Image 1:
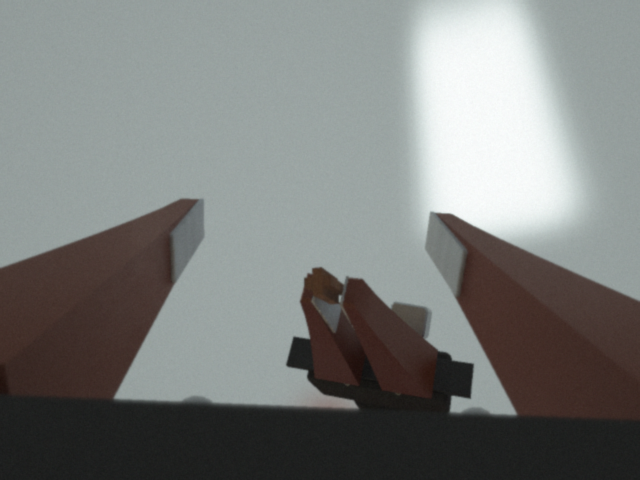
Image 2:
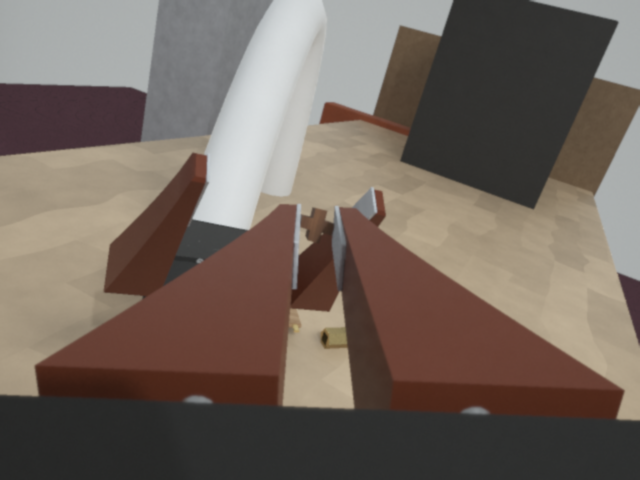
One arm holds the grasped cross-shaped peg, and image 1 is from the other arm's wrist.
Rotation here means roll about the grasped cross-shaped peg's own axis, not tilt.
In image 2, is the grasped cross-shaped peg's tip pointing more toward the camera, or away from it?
Away

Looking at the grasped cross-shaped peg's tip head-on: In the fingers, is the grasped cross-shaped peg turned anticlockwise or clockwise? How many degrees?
Anticlockwise, 11°

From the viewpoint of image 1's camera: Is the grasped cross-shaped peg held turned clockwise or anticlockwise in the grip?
Anticlockwise

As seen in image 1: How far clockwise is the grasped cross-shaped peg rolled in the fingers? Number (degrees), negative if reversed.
-11

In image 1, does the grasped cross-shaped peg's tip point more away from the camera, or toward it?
Toward
